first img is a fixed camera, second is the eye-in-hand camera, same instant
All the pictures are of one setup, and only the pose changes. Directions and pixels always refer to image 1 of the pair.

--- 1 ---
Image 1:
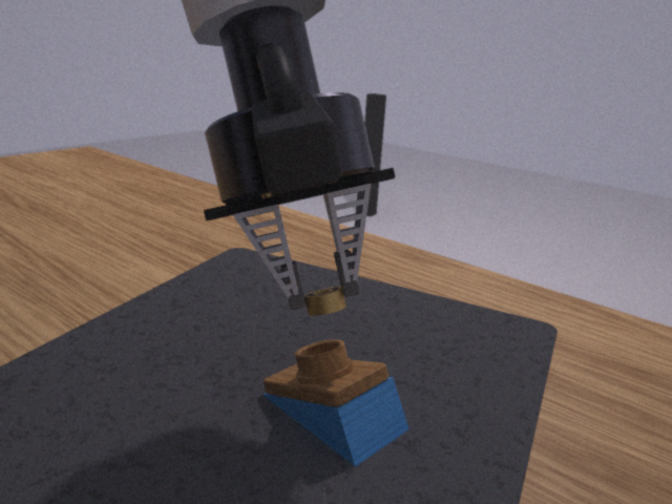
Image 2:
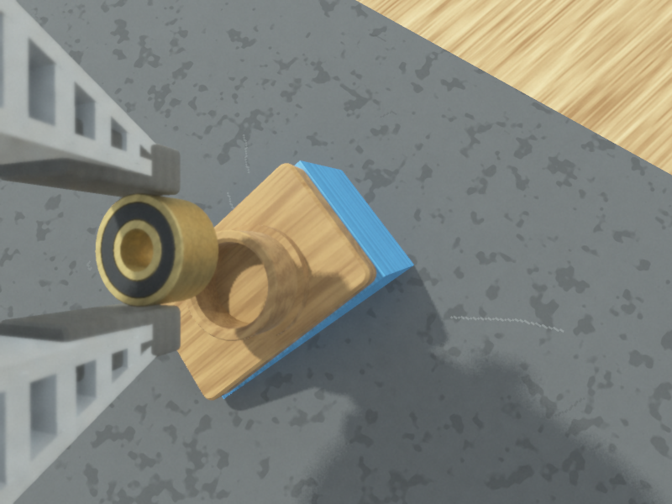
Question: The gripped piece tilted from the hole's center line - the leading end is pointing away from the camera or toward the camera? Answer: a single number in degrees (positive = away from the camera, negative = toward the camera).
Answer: 0
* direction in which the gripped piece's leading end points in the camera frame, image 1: [0.22, 0.97, 0.09]

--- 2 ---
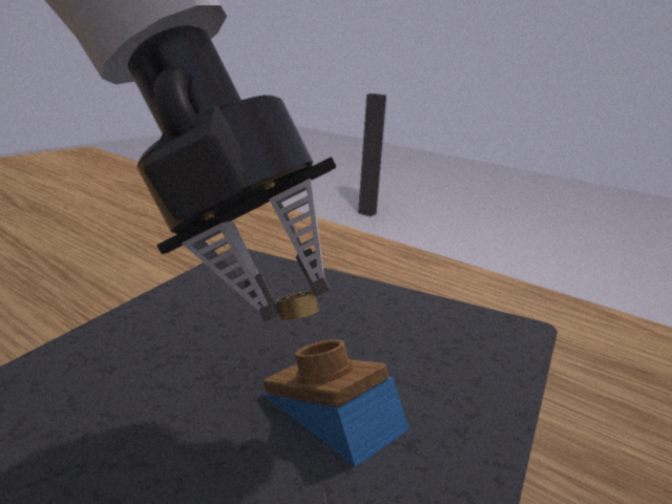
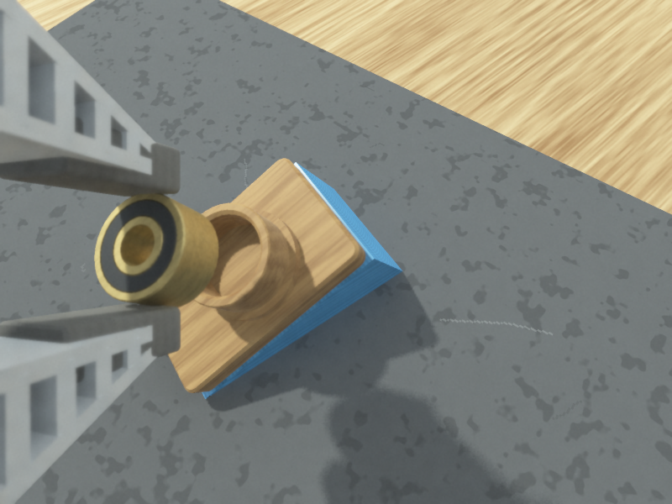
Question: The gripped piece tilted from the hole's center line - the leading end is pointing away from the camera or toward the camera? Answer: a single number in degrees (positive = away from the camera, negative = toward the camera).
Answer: 0
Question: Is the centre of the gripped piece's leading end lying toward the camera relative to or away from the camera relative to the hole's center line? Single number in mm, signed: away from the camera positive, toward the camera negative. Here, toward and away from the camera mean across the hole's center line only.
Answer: -3.3
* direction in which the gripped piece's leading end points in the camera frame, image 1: [0.22, 0.97, 0.08]

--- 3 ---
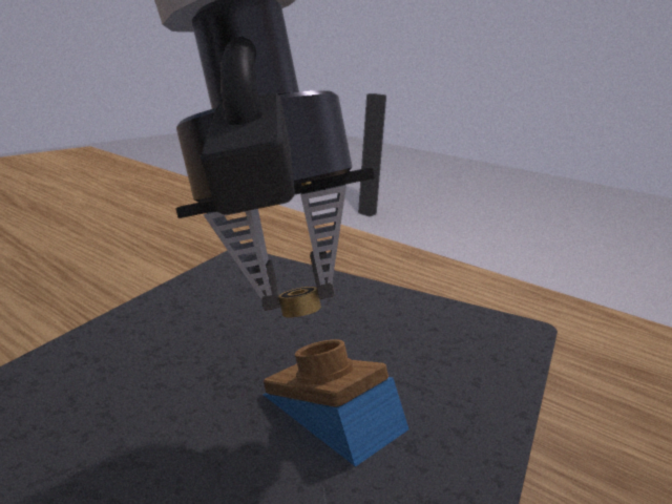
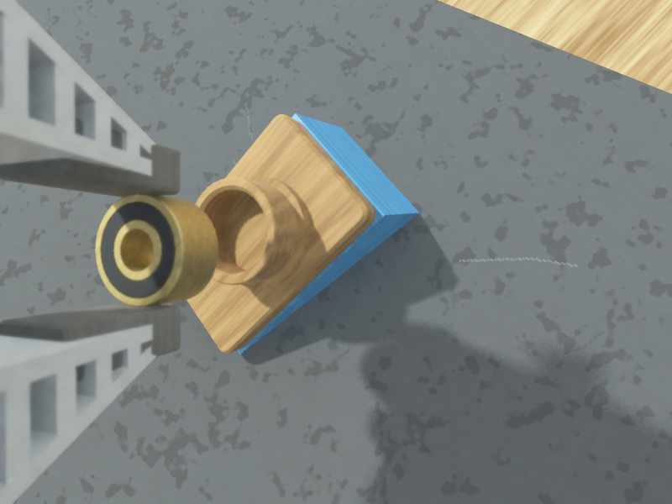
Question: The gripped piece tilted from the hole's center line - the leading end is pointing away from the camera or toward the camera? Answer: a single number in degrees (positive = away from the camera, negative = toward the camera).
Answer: +4
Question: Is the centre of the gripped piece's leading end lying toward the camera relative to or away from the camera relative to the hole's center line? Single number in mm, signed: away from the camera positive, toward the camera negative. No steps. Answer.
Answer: -3.7
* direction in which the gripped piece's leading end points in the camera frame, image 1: [0.20, 0.97, 0.16]
